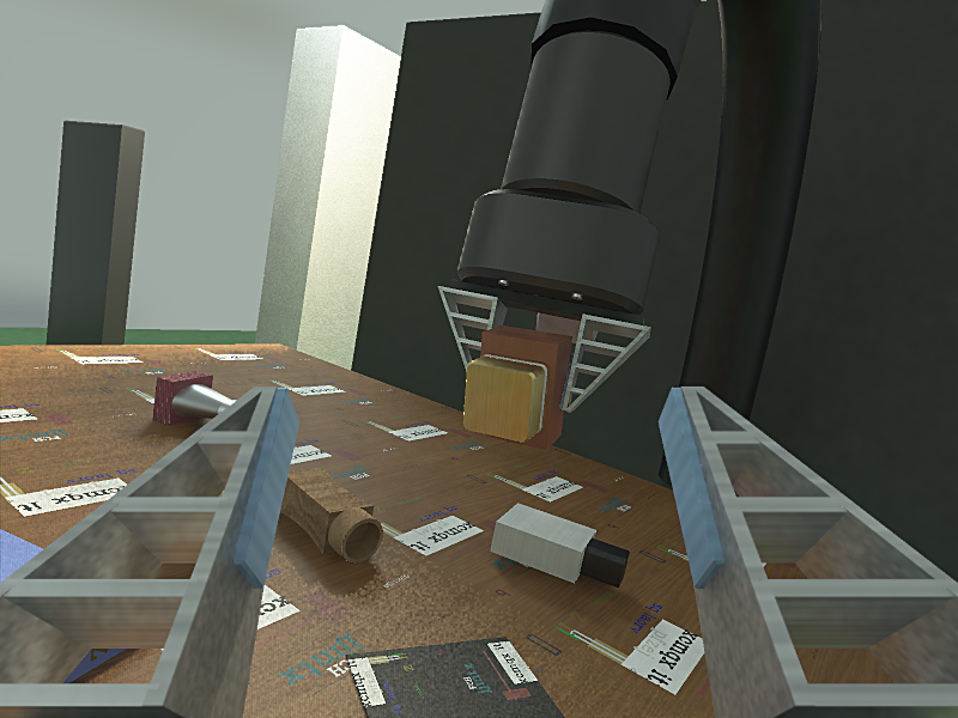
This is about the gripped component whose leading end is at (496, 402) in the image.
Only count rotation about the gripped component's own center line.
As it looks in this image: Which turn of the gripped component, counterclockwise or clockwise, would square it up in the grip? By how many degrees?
clockwise, 4°

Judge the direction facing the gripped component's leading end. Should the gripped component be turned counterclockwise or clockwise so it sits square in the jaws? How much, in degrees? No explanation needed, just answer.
clockwise, 4°
